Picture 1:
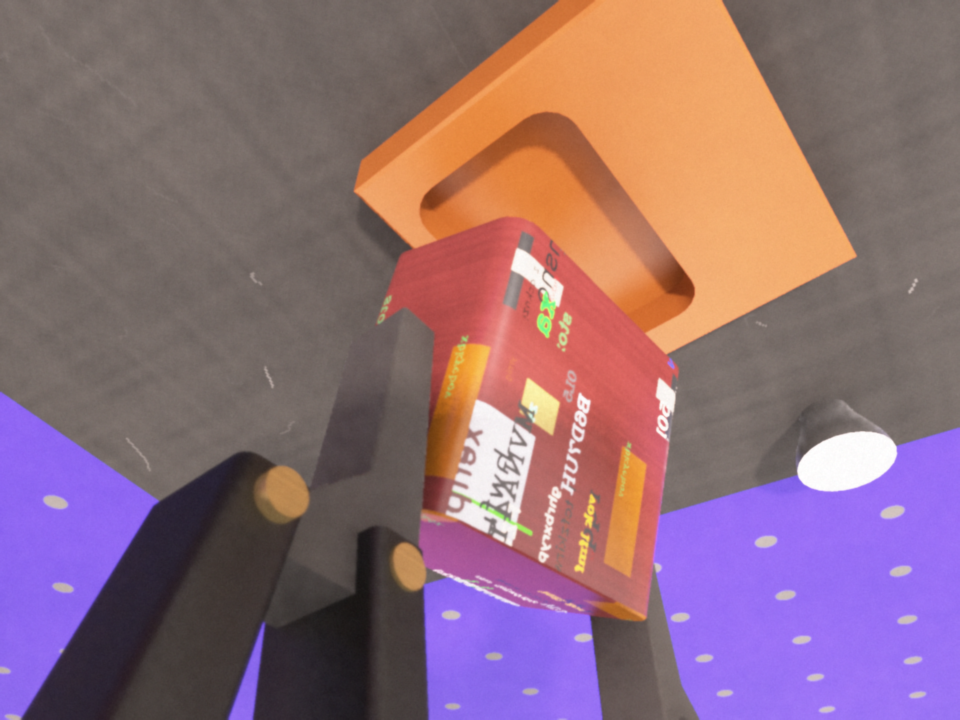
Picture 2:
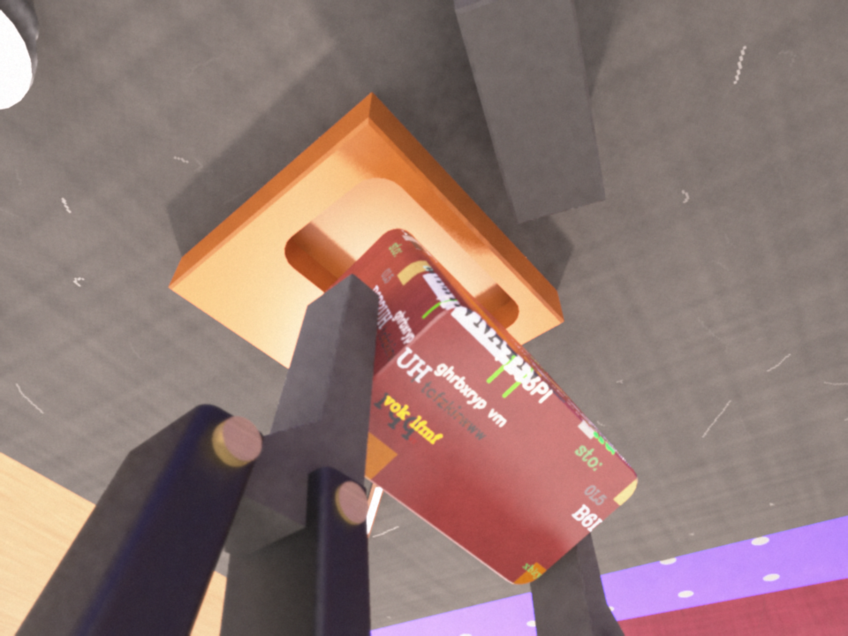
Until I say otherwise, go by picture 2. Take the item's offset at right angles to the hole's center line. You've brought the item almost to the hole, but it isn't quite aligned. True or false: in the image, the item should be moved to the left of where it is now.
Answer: True
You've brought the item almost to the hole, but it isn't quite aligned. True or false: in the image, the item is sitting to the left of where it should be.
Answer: False
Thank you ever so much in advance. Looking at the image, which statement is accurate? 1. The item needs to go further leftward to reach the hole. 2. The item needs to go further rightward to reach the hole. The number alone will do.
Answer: 1
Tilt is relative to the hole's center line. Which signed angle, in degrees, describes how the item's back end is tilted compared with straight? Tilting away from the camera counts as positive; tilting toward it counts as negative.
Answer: -21°
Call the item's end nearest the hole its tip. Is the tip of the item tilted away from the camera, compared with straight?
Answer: Yes
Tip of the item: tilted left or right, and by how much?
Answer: Left by 13°
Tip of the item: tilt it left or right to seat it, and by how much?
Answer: Right by 13°
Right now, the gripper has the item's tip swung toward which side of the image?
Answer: Left
